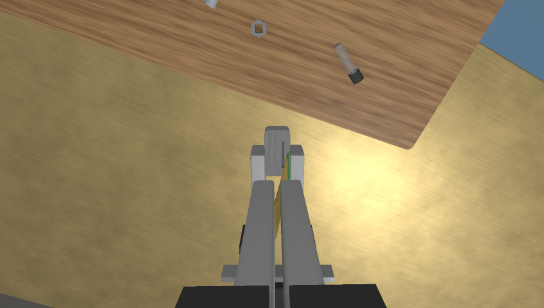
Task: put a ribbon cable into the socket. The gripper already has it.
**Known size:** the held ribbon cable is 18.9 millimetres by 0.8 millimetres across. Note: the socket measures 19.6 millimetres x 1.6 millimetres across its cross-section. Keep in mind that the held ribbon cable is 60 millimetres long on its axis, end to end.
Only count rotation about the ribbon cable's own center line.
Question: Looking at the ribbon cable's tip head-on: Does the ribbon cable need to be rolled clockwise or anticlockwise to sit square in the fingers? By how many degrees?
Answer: 1 degree anticlockwise
